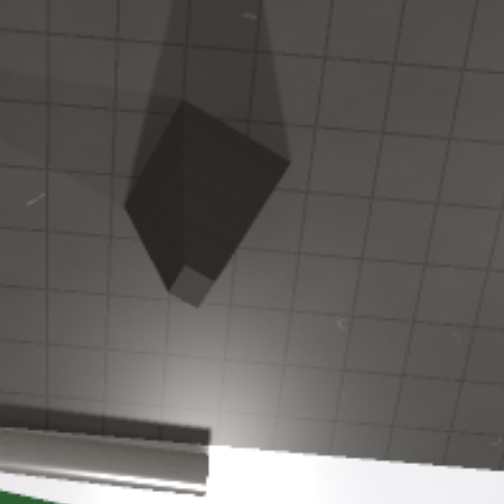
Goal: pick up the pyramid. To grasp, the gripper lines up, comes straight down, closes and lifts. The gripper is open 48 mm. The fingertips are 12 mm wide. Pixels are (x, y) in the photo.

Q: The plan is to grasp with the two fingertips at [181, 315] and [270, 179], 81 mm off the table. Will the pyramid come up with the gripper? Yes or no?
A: Yes
